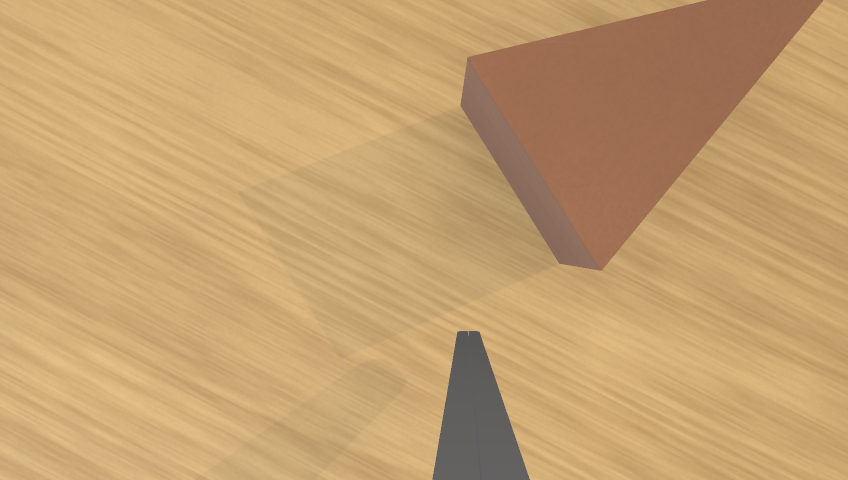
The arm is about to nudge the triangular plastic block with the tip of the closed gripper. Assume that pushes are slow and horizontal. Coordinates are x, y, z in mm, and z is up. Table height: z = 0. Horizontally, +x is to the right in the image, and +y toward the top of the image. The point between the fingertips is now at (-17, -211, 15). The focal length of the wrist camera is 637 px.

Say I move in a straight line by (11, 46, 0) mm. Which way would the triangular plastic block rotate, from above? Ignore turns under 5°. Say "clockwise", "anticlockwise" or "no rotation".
clockwise

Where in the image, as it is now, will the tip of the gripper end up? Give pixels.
(513, 142)

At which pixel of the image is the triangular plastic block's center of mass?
(609, 120)

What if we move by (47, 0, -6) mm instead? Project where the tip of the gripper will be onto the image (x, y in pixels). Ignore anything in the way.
(668, 342)
